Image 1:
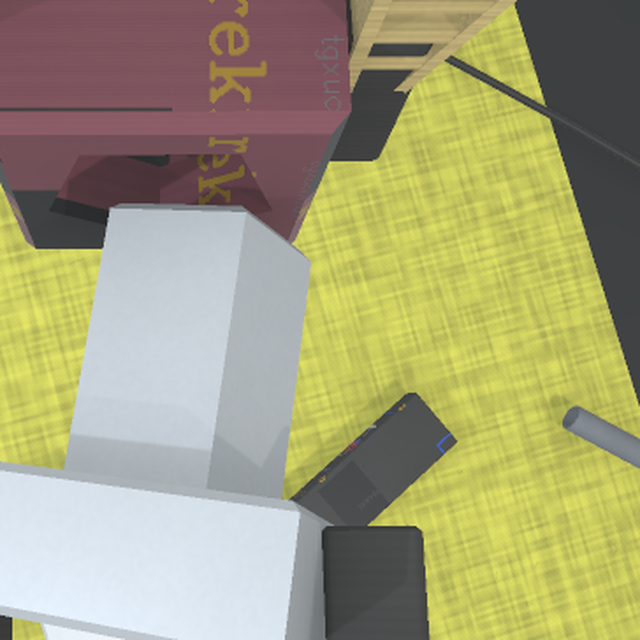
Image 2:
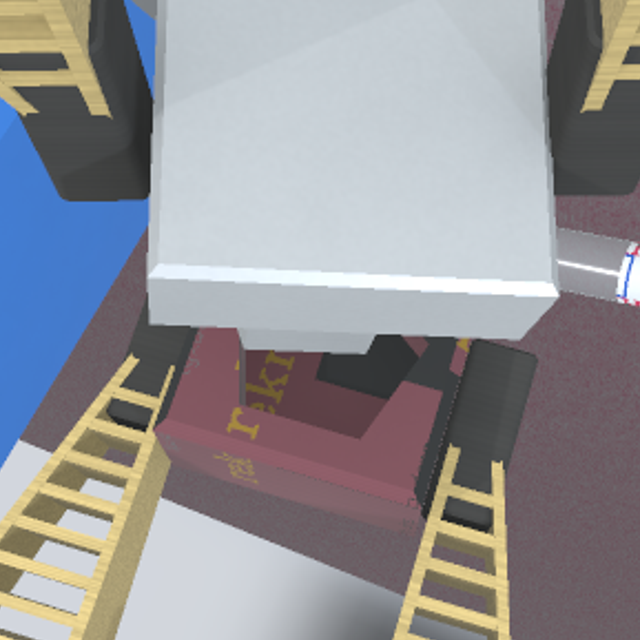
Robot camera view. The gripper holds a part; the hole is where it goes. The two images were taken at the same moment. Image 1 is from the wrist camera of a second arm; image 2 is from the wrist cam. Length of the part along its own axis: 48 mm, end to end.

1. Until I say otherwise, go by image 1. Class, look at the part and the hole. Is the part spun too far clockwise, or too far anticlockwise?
anticlockwise
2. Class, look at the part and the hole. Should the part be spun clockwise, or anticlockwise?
clockwise
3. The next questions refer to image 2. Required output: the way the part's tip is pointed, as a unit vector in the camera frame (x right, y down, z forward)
[-0.14, 0.23, 0.96]
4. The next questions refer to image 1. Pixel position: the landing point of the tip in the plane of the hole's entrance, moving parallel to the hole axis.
[202, 220]
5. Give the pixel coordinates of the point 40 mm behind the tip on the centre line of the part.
[153, 555]
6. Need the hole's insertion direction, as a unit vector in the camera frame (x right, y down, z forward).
[0.00, -0.98, 0.22]
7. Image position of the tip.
[202, 236]
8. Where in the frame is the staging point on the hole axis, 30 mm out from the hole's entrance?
[161, 448]
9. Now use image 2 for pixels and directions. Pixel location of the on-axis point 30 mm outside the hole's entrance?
[319, 247]
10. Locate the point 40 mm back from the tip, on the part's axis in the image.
[346, 133]
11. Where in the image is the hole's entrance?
[325, 343]
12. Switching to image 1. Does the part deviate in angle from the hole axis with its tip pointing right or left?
Right
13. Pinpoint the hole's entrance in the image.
[160, 197]
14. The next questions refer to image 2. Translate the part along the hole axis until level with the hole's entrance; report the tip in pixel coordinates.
[305, 282]
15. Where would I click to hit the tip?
[304, 275]
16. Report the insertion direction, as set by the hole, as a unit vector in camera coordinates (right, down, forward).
[0.01, 0.28, 0.96]
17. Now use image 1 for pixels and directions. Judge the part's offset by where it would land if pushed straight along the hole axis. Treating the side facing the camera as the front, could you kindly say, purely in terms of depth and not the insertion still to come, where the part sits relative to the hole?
Behind it
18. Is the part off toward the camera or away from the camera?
away from the camera
